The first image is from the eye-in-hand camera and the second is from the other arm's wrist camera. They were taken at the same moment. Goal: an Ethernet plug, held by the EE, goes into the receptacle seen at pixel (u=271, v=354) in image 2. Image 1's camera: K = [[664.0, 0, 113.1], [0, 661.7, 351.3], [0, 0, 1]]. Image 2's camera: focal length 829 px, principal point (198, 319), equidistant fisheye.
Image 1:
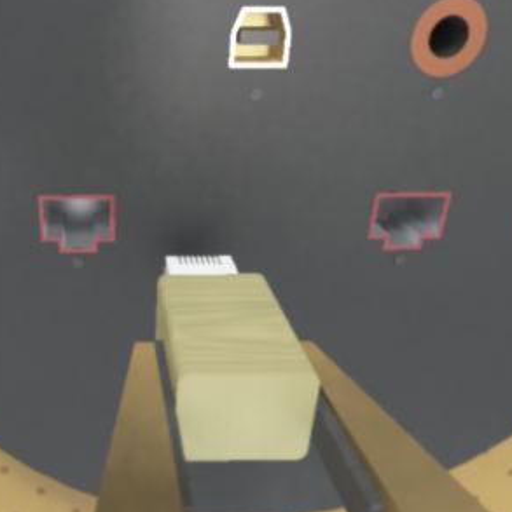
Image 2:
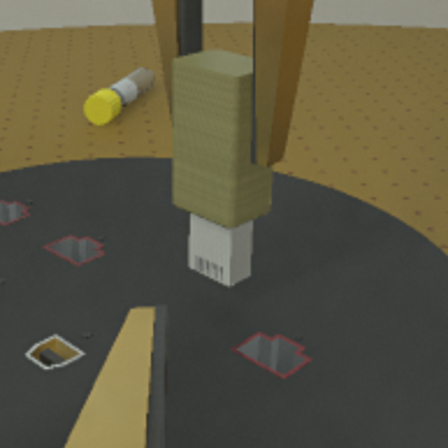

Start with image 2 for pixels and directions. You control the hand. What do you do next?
Move the Ethernet plug 11.5 mm to the right and 20.4 mm toward the viewer. Then guide it straight in.
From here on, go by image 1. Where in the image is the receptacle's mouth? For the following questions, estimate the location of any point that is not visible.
(77, 218)
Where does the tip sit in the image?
(196, 272)
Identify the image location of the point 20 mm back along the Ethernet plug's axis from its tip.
(212, 322)
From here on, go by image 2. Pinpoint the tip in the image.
(219, 272)
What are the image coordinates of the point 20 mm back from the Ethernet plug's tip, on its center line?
(222, 186)
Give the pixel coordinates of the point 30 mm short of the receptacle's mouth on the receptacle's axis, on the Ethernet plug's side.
(281, 217)
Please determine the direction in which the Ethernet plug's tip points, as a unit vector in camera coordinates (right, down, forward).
[-0.01, 0.84, 0.54]
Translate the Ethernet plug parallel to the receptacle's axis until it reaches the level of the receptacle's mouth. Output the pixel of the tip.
(218, 298)
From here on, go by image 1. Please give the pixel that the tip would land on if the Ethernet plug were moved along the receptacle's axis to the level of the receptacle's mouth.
(192, 259)
